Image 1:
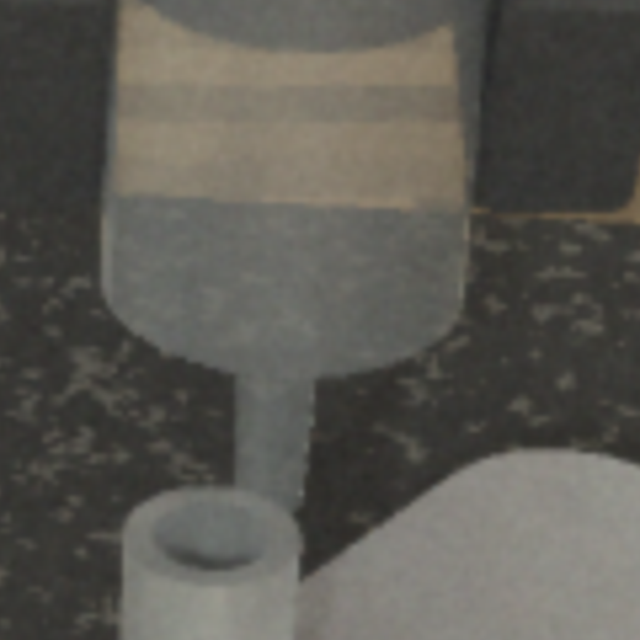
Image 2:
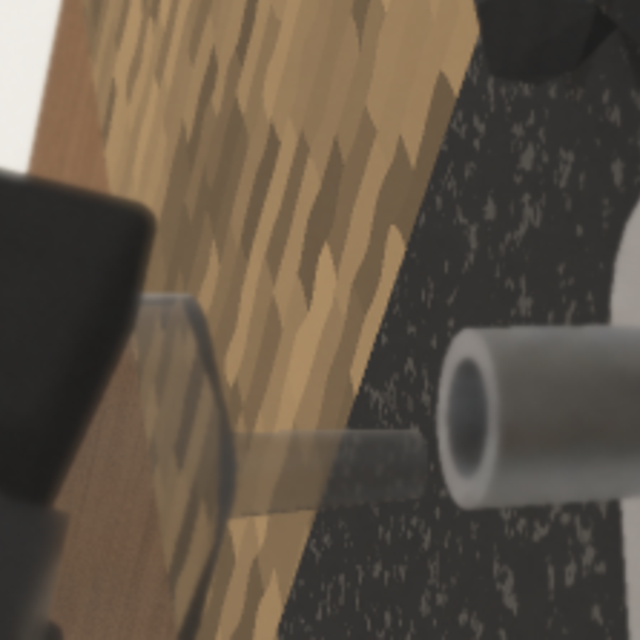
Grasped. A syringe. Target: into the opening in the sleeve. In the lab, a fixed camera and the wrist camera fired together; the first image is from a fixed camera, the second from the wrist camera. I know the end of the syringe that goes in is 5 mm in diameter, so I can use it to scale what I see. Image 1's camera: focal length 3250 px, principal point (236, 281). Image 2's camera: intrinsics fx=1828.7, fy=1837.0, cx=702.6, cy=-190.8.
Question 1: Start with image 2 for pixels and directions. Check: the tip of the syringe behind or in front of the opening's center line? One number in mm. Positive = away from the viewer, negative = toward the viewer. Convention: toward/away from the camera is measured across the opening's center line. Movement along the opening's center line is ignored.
2
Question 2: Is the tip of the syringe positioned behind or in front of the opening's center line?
Behind
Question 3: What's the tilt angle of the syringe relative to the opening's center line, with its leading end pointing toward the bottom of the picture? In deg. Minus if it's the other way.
0
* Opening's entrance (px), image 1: (212, 535)
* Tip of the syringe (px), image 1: (269, 498)
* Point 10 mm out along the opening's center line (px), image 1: (218, 398)
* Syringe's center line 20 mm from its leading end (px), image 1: (286, 215)
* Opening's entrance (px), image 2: (466, 417)
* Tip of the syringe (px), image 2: (417, 464)
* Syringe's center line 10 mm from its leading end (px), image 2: (263, 472)
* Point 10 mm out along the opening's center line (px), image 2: (315, 424)
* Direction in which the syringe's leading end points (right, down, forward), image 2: [0.88, 0.11, 0.45]
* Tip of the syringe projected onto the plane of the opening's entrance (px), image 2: (455, 462)
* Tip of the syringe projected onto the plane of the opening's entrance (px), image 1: (267, 533)
